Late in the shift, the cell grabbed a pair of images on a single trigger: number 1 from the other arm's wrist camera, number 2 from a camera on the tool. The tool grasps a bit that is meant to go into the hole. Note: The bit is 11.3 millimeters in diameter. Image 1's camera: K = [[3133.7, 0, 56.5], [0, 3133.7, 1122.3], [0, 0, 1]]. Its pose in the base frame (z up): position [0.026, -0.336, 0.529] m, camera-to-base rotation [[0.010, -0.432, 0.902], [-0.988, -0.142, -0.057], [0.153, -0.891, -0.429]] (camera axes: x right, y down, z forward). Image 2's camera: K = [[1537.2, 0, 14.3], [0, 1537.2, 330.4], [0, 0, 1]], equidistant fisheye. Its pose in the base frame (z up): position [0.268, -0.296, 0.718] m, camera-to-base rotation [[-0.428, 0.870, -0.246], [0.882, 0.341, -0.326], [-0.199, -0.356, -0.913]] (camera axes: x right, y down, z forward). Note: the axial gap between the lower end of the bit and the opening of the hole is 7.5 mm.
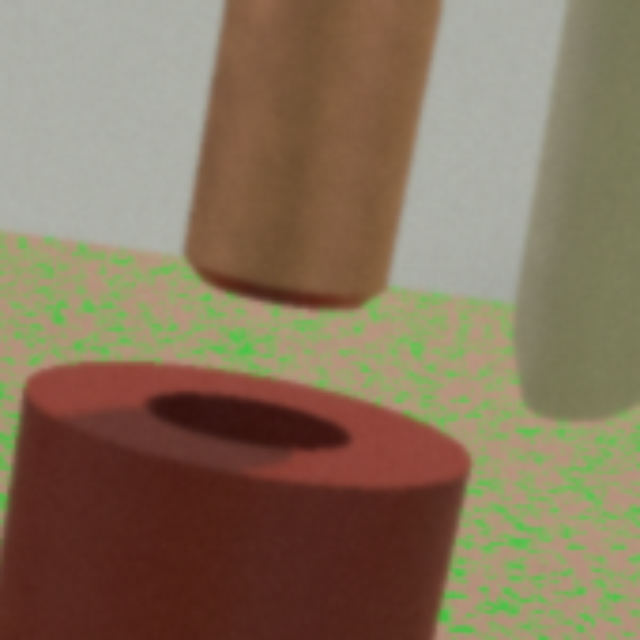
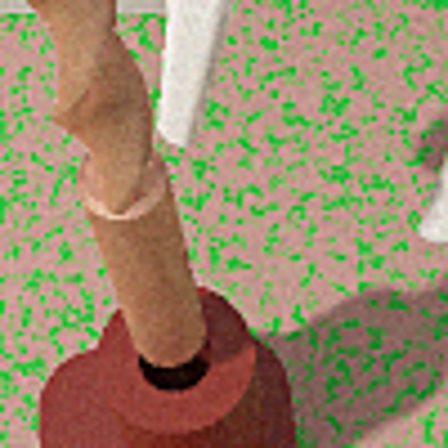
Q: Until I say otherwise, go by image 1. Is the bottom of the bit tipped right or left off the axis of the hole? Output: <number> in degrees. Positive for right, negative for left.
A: 0
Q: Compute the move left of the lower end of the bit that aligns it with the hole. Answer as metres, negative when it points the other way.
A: 0.0005
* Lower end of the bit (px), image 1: [281, 290]
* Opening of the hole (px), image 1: [248, 420]
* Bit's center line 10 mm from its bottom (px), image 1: [315, 101]
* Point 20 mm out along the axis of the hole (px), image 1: [315, 48]
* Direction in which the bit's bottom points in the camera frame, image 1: [-0.15, 0.89, 0.43]
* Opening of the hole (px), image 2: [174, 356]
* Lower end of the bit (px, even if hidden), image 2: [169, 334]
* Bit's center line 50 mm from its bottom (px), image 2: [126, 191]
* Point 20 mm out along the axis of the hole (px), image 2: [160, 310]
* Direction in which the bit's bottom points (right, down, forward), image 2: [0.20, 0.36, 0.91]
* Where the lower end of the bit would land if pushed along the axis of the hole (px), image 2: [174, 351]
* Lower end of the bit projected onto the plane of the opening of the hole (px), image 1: [256, 425]
